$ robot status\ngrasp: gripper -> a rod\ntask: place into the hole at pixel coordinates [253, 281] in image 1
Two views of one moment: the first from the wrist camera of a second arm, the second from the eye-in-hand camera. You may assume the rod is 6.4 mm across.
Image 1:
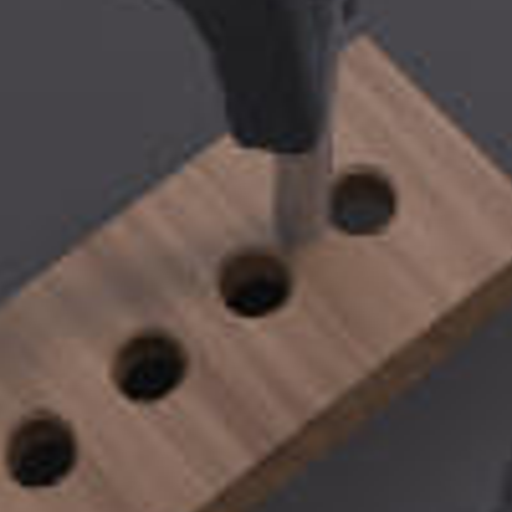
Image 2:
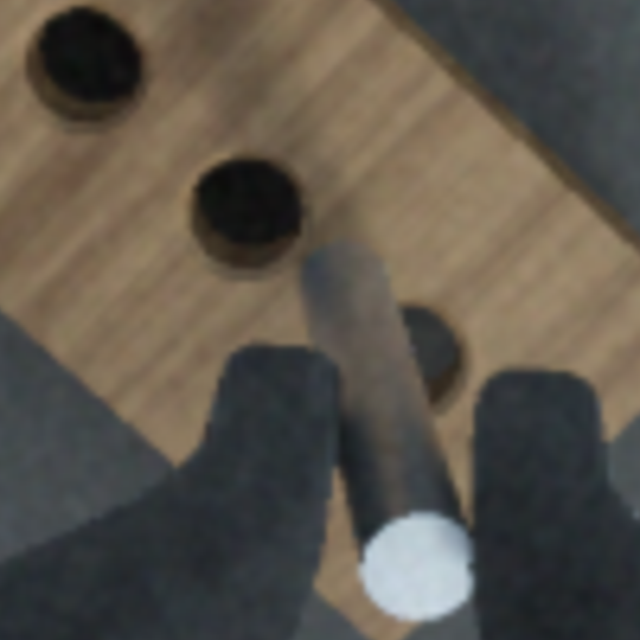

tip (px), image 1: (300, 225)
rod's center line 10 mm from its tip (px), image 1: (302, 172)
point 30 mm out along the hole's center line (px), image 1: (219, 150)
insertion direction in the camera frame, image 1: [0.00, 0.35, 0.94]
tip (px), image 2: (342, 283)
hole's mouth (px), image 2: (244, 216)
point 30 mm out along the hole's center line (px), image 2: (203, 339)
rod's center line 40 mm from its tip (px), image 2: (412, 538)
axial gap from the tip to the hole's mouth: 1.2 mm
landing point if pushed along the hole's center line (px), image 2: (343, 278)
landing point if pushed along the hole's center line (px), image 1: (301, 229)
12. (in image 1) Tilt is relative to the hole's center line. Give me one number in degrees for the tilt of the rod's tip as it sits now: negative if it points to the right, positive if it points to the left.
+8°
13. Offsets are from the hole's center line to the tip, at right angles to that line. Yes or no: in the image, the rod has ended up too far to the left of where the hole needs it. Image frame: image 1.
No
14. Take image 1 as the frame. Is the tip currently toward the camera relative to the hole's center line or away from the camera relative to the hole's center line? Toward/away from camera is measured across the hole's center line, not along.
away
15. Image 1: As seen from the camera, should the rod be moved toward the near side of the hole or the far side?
near
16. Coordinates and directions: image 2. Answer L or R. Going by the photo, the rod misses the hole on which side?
R
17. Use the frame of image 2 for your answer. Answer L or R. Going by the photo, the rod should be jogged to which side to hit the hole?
L
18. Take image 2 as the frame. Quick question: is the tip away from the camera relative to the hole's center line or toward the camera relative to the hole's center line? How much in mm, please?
away, 2.6 mm
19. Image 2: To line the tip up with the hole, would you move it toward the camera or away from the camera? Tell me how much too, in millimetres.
toward, 2.6 mm
